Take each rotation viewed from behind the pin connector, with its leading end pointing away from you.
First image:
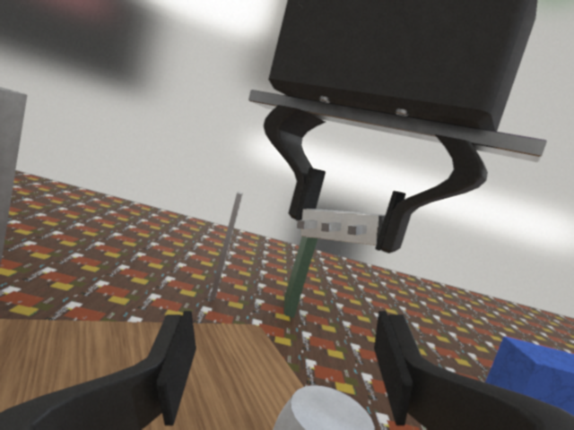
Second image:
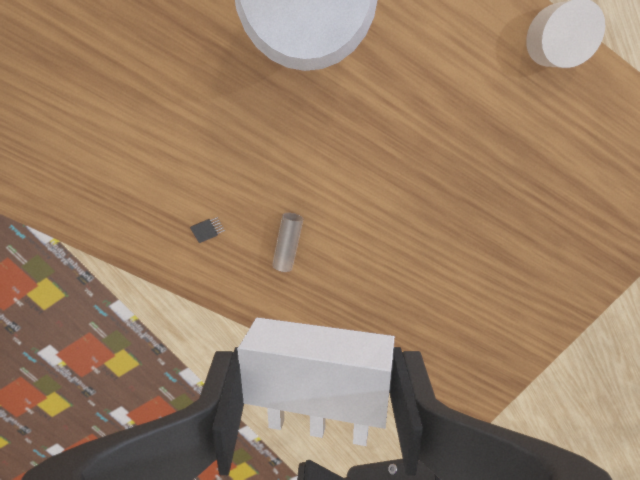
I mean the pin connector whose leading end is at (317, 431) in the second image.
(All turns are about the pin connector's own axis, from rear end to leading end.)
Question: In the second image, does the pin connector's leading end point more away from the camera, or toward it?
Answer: away
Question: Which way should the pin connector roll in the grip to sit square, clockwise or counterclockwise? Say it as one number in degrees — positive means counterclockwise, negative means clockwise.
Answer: 13
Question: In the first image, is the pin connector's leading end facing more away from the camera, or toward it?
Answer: toward
